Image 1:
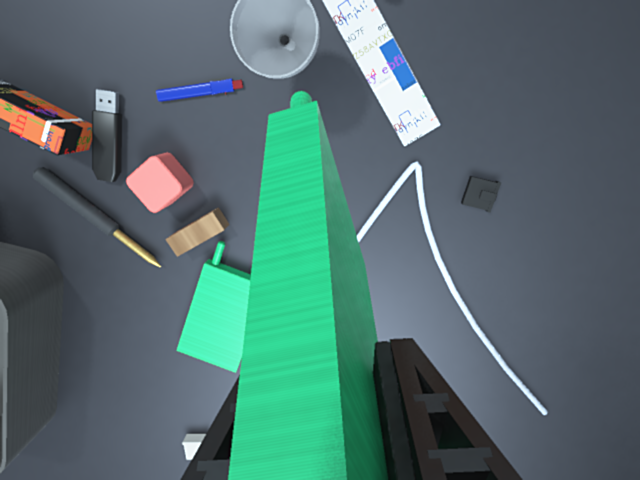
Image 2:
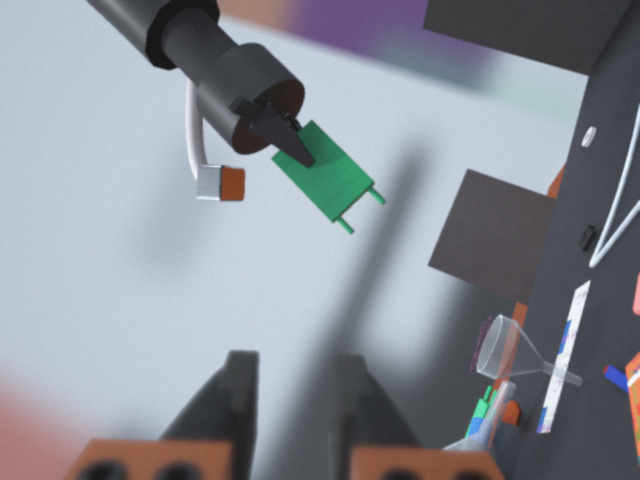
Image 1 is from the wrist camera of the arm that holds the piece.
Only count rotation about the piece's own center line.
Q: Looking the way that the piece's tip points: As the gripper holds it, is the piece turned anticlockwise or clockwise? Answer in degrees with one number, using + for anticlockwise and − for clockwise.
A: 13
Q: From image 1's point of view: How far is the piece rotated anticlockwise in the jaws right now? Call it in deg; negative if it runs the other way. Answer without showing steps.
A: 13
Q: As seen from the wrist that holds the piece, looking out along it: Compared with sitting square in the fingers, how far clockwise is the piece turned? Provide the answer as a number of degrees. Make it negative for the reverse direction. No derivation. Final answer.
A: -13
